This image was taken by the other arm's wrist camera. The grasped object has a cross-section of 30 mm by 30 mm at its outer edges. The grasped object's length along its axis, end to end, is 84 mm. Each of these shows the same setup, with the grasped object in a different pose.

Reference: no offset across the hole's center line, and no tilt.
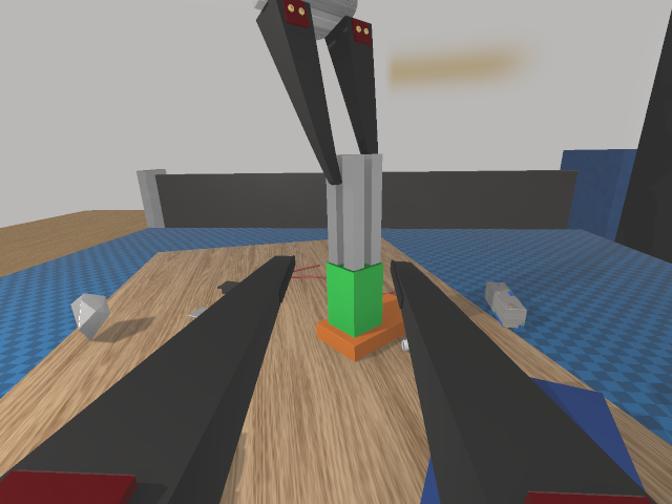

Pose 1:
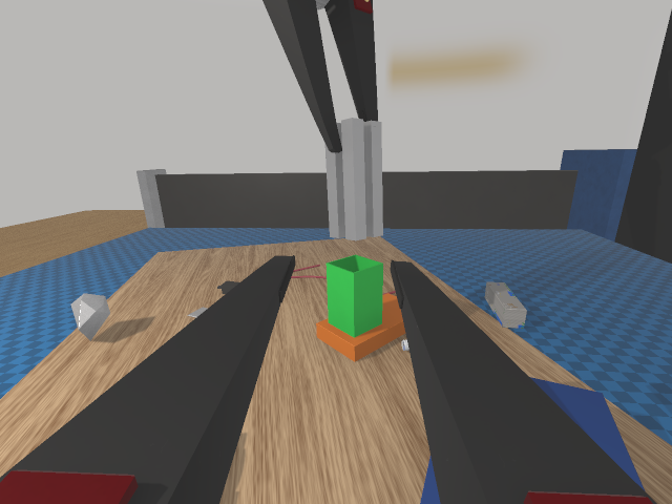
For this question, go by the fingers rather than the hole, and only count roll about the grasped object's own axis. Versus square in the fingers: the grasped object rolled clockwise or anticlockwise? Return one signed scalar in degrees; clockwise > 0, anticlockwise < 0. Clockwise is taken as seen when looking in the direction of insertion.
-1.1
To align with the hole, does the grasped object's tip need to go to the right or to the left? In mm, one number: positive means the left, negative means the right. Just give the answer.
1.5
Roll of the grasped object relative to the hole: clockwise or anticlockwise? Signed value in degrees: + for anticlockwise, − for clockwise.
1.0

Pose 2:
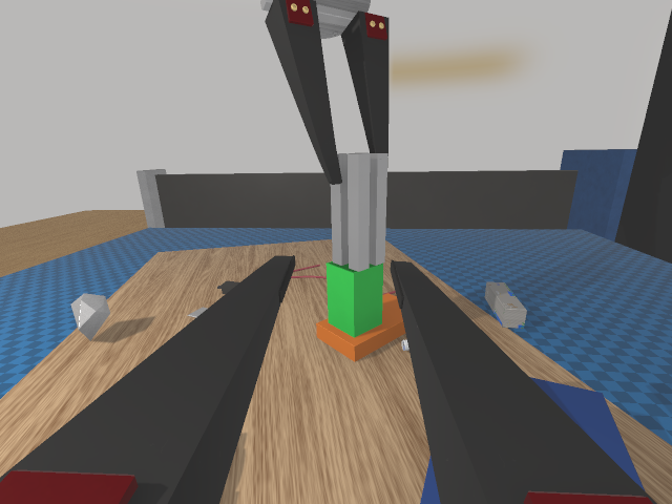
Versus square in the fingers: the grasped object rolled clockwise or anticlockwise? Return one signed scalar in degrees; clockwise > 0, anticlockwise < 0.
-11.5
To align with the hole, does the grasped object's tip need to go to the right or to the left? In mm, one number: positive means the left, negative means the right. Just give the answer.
3.3
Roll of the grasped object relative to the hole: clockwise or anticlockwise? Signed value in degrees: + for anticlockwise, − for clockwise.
1.4

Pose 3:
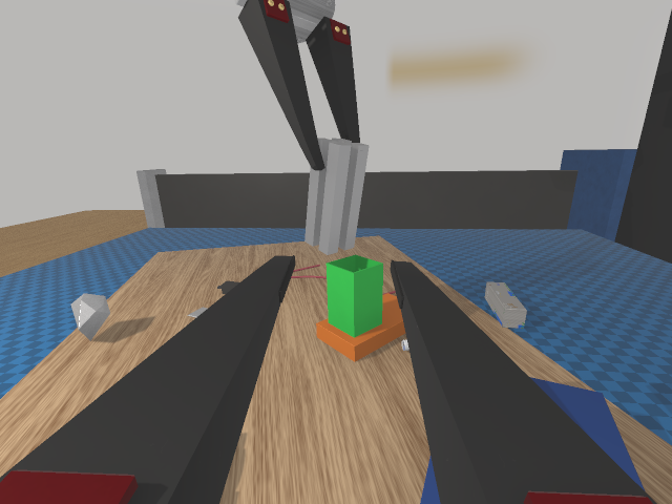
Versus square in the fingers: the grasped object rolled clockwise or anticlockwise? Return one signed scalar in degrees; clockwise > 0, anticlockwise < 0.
-0.7
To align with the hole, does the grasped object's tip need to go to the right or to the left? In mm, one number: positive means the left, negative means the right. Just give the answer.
-20.9
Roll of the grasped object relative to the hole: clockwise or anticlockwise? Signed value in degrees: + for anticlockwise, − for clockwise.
2.2

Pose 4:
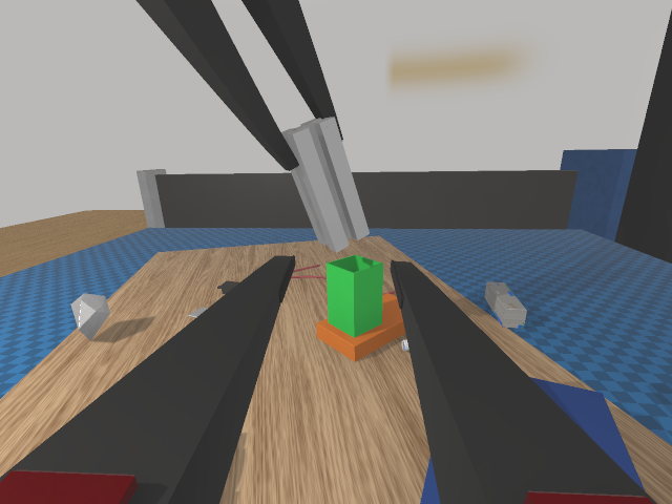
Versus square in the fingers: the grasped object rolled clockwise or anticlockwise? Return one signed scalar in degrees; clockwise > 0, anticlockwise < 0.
12.4
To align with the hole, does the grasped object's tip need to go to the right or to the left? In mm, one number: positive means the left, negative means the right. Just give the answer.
-8.6
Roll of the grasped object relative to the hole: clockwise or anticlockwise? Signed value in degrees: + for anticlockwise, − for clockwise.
-12.4

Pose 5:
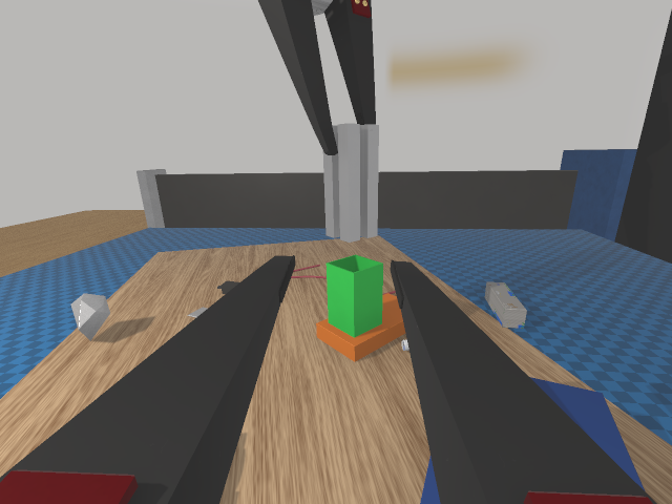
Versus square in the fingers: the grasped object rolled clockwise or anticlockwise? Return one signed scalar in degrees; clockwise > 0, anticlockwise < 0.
0.0
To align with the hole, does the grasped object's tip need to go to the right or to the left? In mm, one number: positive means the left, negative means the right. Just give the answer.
-2.3
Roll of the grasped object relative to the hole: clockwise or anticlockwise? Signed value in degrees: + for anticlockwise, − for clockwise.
-2.4

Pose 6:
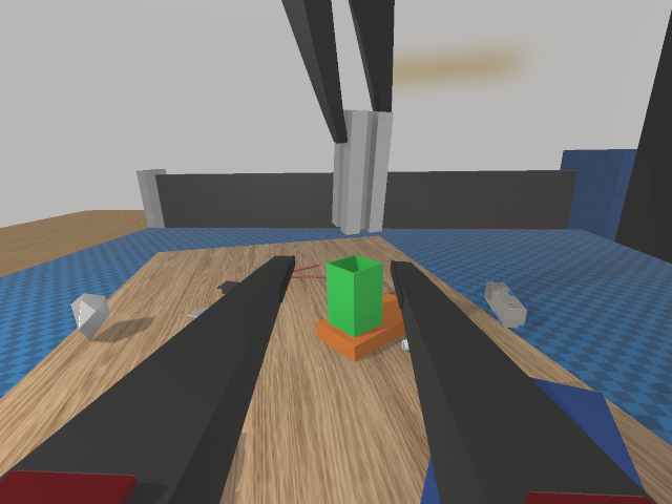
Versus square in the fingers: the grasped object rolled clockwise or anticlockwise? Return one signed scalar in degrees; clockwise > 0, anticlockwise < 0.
18.9
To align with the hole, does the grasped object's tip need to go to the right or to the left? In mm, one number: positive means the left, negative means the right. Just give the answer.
1.5
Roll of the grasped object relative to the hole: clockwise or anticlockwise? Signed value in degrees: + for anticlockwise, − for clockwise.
-18.9
